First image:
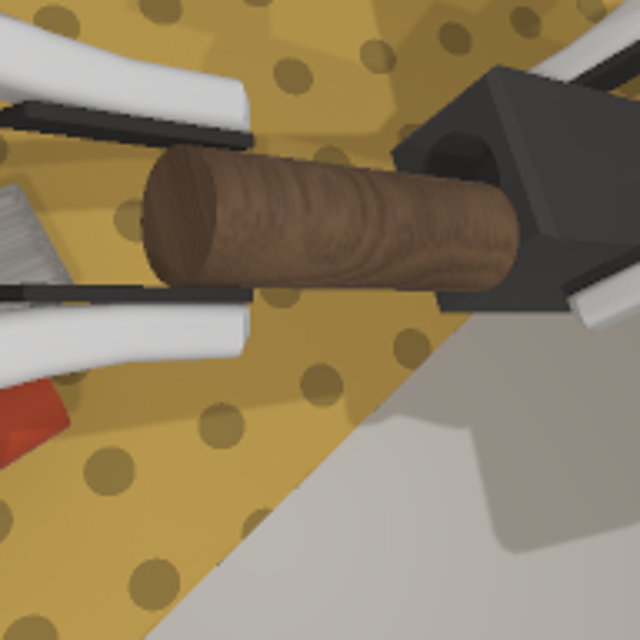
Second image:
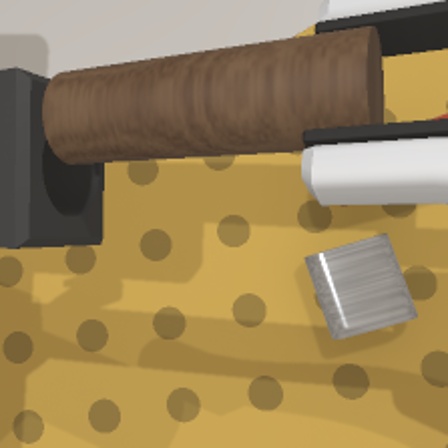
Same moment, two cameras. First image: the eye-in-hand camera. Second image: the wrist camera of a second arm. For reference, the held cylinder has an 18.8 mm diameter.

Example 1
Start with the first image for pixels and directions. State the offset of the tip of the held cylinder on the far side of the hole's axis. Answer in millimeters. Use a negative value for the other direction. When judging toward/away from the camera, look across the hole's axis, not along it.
-6.3
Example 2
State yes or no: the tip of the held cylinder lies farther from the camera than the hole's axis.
No
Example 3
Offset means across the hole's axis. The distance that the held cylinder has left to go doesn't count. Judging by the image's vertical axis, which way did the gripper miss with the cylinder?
Down
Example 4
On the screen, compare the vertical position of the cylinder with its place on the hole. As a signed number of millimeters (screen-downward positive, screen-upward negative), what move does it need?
-7.9 mm
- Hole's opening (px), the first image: (456,189)
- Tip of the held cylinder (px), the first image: (477,237)
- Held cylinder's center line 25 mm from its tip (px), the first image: (368,229)
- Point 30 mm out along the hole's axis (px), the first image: (322,173)
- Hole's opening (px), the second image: (72,167)
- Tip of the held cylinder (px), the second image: (70,118)
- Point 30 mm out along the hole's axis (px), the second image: (209,160)
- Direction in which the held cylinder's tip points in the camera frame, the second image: [-0.86, 0.01, 0.51]
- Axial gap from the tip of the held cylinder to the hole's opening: 0.2 mm
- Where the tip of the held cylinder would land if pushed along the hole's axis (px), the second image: (69,118)
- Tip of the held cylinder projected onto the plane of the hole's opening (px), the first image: (478,237)
